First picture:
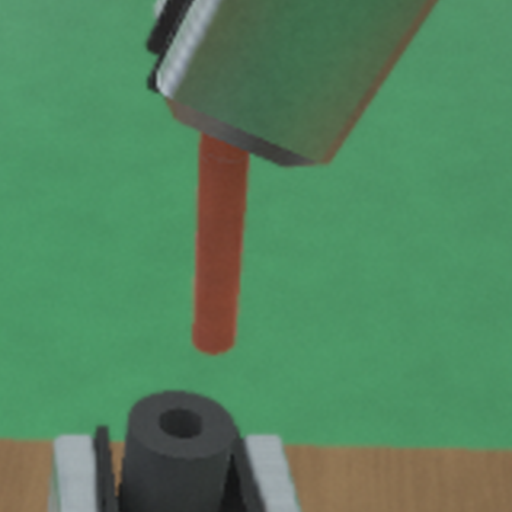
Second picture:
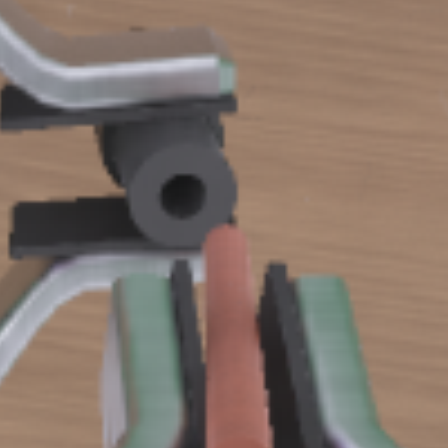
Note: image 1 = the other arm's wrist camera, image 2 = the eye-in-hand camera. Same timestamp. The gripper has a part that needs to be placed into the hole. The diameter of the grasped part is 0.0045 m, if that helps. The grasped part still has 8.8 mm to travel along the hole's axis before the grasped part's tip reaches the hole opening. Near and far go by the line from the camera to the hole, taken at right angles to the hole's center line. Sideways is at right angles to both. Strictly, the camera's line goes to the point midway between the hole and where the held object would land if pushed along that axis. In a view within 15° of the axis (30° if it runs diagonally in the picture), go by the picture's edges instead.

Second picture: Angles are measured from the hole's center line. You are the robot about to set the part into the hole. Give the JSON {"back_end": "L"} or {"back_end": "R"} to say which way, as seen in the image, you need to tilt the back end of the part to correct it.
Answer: {"back_end": "R"}
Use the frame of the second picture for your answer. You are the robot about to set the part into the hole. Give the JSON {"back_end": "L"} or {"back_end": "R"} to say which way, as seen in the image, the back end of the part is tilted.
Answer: {"back_end": "L"}
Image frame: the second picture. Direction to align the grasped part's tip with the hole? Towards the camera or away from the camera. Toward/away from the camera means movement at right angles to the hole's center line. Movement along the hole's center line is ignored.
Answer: Towards
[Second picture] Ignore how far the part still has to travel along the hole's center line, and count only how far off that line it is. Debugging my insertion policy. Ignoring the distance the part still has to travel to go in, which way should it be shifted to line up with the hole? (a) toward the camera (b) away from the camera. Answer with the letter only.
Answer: a
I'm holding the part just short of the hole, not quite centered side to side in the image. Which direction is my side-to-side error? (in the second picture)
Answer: Rightward.
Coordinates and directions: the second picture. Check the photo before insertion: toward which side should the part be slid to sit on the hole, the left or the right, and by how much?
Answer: The left, 2 mm
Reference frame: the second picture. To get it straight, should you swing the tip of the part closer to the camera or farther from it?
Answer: closer
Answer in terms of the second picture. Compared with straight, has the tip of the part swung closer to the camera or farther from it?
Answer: farther
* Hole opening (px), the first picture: (181, 423)
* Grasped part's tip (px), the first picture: (213, 339)
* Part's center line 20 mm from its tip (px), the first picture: (222, 180)
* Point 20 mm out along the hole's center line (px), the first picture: (209, 263)
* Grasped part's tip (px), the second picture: (226, 246)
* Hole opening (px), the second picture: (183, 196)
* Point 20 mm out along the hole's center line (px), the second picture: (210, 264)
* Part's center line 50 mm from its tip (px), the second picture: (236, 410)
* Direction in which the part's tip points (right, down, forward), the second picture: [0.17, -0.34, 0.92]
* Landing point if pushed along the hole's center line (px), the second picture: (213, 216)
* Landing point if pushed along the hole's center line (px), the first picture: (201, 404)
